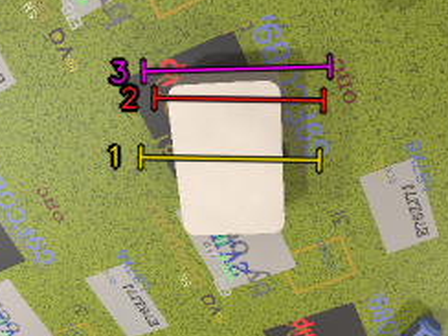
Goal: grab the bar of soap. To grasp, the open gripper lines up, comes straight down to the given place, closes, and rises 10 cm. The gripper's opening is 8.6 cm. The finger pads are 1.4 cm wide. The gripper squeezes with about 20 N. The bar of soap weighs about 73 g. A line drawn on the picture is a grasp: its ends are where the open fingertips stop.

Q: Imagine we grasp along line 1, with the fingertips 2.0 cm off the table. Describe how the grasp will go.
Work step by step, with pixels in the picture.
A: Open fingertips: (140, 157) and (319, 160)
Way in: clear.
The fingers overlap it by 0.4 cm from their tips.
Width at the pads: 5.1 cm
Once gripped, the pads press on it head-on.
Weight: about 73 g
Center of mass: (230, 153), 0.1 cm horizontally from the middle of where it's gripped
The pads can hold that.
Answer: It's held firmly, and lifts cleanly.
